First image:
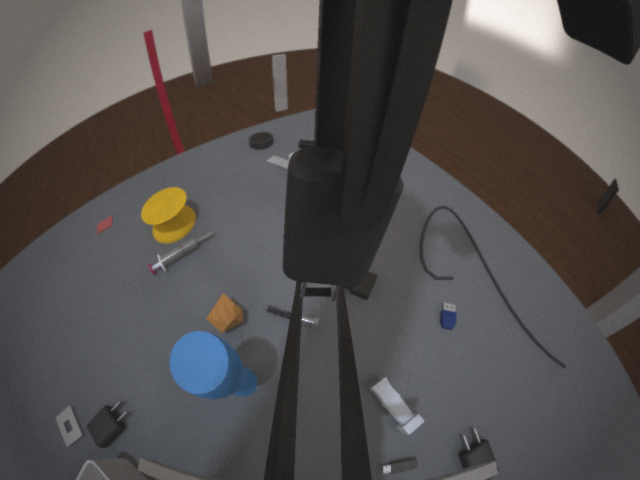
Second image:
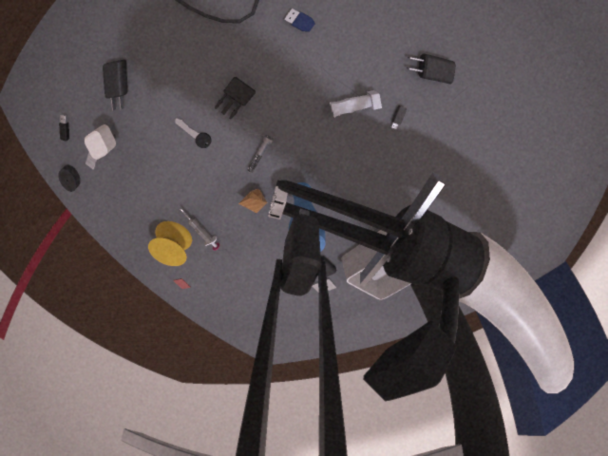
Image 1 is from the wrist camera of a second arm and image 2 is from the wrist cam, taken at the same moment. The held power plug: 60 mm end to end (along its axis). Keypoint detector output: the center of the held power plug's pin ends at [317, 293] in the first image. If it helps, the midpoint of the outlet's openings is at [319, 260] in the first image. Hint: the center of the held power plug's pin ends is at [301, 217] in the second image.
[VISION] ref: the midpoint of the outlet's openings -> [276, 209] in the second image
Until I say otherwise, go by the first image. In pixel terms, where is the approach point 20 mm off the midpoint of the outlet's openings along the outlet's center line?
[320, 229]
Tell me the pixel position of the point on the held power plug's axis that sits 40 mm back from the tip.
[335, 221]
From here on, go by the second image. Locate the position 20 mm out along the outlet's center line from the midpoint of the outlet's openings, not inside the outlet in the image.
[272, 228]
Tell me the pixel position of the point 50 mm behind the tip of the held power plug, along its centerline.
[300, 266]
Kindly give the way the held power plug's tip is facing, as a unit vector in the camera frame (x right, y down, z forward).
[0.01, -0.58, 0.82]
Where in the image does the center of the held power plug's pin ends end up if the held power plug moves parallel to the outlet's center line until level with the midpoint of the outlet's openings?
[301, 216]
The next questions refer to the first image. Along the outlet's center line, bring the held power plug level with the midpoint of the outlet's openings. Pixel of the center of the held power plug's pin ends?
[317, 294]
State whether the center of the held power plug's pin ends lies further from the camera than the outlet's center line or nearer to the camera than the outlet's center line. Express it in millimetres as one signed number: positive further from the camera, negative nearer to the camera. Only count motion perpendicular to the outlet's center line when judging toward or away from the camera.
-18.8
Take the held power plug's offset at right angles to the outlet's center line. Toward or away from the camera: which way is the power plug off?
Toward the camera
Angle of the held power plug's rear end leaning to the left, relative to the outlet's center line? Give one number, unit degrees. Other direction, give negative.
-7
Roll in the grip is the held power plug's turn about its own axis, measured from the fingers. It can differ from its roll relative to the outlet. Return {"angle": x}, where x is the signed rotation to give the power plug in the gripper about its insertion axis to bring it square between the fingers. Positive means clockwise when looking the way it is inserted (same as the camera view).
{"angle": -16}
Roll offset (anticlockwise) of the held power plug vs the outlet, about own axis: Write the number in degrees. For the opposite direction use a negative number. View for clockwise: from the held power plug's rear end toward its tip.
-1
